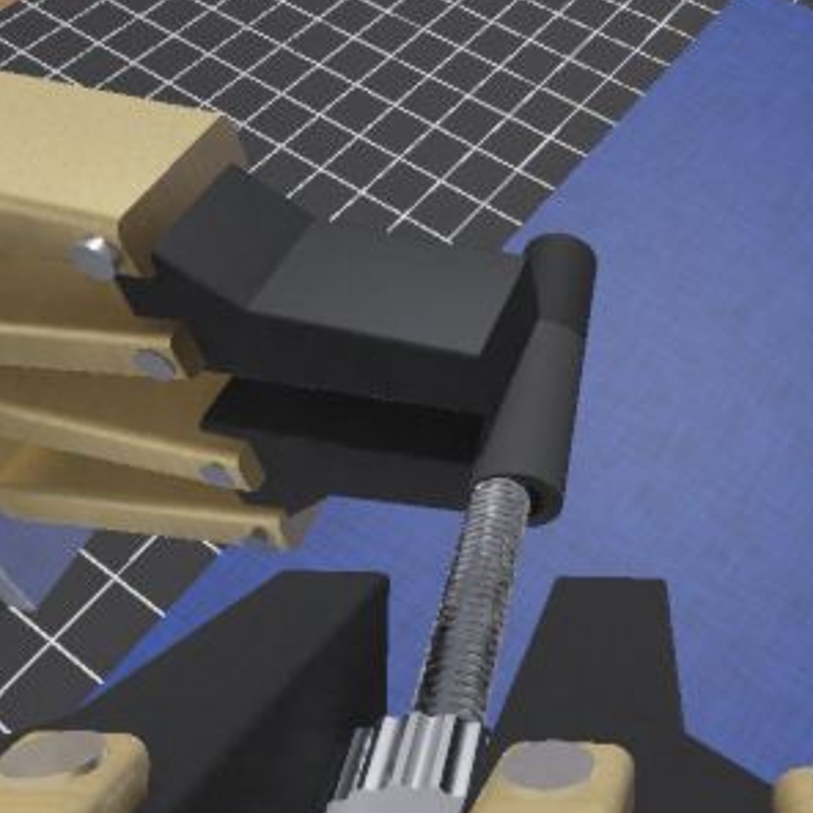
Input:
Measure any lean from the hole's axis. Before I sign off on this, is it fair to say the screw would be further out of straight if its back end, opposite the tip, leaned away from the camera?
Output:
No
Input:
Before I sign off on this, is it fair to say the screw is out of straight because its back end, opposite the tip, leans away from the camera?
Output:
No
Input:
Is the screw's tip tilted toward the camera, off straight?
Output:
No.
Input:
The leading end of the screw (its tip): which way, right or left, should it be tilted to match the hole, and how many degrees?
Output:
Left, 2°
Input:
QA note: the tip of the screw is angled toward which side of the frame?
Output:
Right
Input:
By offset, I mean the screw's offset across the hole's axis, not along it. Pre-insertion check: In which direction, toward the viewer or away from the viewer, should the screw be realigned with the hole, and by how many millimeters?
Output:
Away from the viewer, 4.2 mm
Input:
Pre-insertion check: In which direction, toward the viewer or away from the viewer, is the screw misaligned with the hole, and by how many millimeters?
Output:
Toward the viewer, 4.2 mm
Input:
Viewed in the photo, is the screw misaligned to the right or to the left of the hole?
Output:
Left
